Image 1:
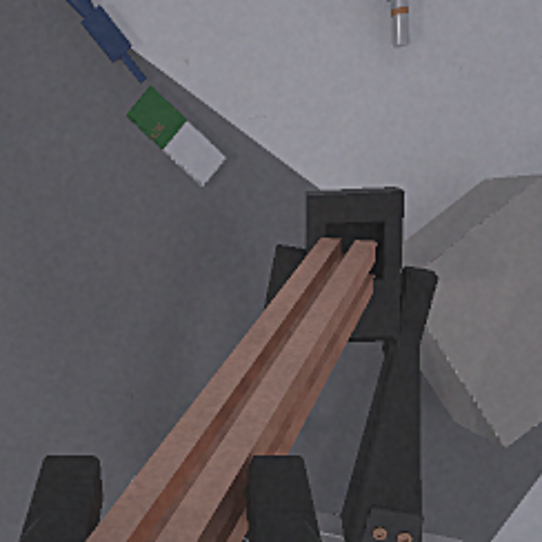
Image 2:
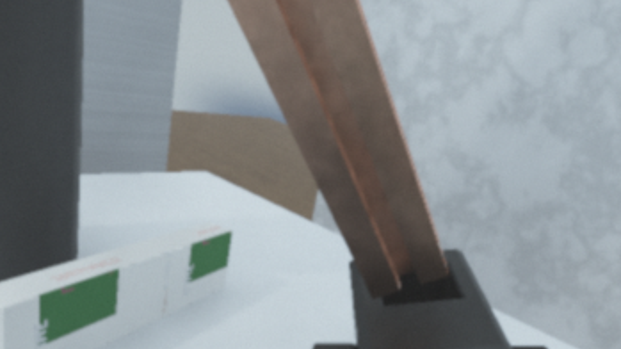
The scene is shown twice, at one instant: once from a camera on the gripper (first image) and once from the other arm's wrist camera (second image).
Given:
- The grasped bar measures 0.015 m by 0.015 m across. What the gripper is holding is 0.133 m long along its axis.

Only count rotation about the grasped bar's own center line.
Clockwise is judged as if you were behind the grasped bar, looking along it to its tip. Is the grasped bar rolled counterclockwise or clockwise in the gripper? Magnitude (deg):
counterclockwise, 4.1°
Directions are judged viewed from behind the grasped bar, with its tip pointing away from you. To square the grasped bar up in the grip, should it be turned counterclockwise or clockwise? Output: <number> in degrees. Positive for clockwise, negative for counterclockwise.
4.1
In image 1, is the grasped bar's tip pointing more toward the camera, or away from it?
away
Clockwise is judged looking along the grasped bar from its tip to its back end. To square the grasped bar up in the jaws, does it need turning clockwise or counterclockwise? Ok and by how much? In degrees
counterclockwise, 4.1°
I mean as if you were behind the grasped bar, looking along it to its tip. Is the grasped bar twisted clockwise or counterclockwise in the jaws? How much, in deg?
counterclockwise, 4.1°
